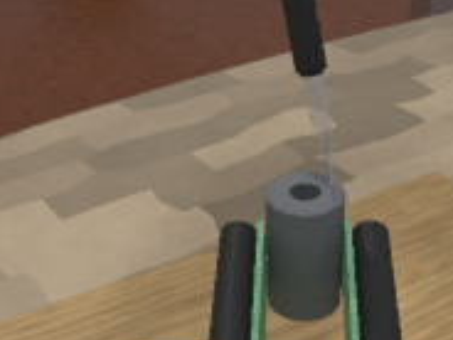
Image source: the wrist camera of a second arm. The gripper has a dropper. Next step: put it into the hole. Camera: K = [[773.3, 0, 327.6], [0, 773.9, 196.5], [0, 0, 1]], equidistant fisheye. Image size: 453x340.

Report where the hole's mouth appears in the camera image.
(305, 191)
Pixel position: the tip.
(333, 183)
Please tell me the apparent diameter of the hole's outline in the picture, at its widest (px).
33 px
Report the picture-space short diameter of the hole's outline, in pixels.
18 px
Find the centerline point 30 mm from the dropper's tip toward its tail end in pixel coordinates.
(303, 28)
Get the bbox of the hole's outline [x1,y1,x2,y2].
[288, 183, 321, 200]
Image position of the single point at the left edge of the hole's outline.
(288, 191)
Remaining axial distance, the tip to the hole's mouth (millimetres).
1.0 mm
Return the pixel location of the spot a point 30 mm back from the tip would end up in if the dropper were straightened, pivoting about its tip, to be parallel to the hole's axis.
(337, 34)
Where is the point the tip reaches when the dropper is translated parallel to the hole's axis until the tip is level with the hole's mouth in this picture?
(333, 188)
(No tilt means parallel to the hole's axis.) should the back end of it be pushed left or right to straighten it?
right
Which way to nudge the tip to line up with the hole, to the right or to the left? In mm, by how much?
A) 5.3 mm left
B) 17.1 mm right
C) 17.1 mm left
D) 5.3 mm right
A
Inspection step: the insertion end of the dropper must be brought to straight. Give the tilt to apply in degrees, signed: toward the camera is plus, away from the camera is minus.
-11°
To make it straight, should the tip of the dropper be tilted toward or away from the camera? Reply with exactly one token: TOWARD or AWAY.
AWAY
